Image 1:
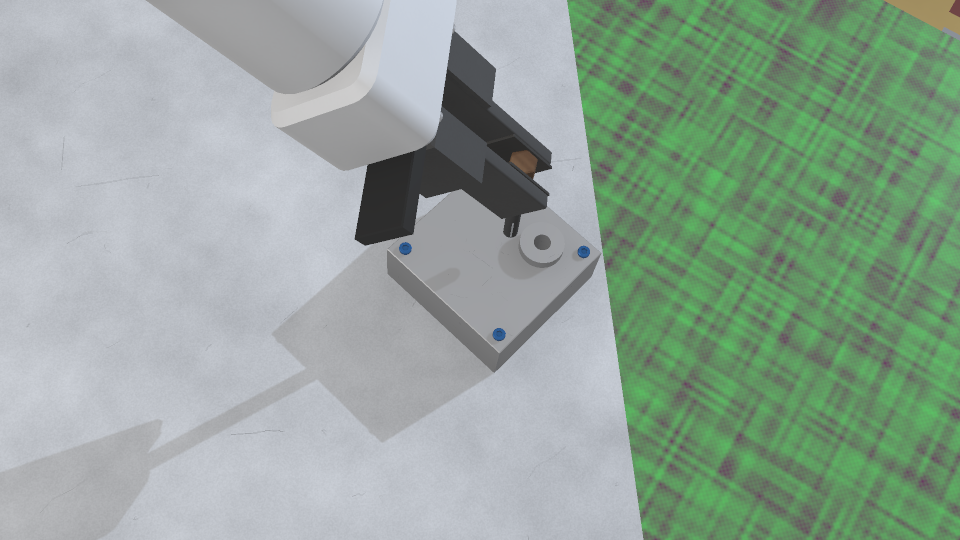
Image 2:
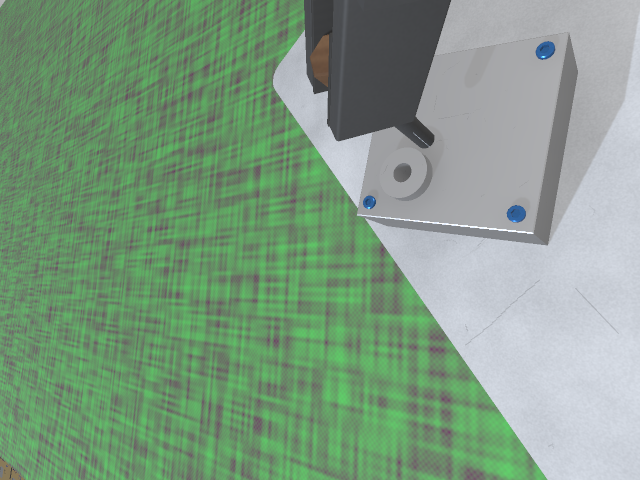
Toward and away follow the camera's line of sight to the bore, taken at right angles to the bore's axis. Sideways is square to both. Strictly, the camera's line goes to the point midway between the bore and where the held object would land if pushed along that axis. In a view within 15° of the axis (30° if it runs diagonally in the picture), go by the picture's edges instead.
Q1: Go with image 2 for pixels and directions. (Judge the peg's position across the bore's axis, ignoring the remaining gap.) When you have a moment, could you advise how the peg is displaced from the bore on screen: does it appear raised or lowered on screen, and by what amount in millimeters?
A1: Raised, 13.5 mm

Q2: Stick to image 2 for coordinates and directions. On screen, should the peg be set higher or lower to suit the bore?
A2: lower

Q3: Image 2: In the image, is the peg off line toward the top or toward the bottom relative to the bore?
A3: Toward the top

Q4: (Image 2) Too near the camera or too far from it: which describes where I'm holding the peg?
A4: Too near the camera.

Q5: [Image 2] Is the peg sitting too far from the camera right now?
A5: No

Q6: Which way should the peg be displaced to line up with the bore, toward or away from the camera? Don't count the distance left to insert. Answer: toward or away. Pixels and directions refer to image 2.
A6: away
